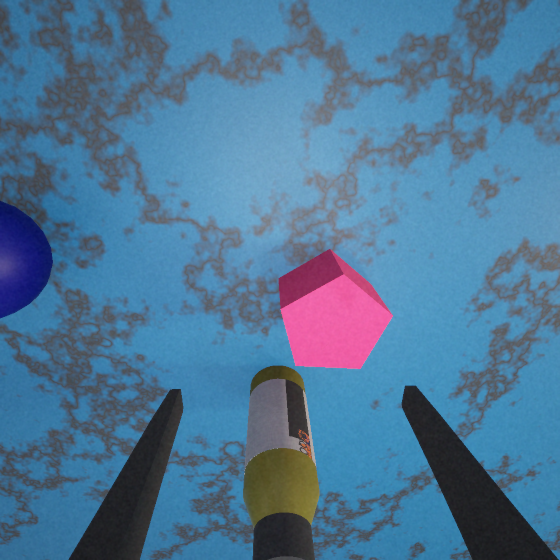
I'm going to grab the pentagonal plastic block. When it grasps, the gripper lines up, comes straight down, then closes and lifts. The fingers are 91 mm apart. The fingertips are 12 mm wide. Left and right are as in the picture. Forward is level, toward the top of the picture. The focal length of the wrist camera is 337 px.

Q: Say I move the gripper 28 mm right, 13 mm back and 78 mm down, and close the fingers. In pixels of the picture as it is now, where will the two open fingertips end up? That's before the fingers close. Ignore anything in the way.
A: (257, 325) and (398, 324)

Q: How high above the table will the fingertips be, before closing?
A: 16 mm

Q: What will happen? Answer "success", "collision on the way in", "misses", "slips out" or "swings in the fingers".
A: success
